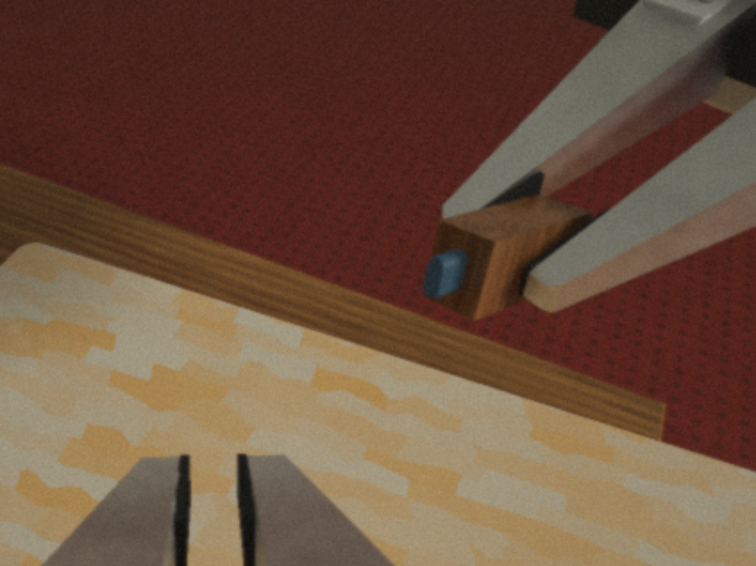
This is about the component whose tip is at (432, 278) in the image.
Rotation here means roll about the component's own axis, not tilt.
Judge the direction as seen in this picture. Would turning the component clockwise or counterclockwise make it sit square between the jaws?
Clockwise

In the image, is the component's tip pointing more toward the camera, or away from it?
Toward

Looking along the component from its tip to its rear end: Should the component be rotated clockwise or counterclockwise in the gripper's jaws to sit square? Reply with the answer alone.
Clockwise

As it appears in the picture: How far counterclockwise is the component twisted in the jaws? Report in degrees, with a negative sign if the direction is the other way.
11.6
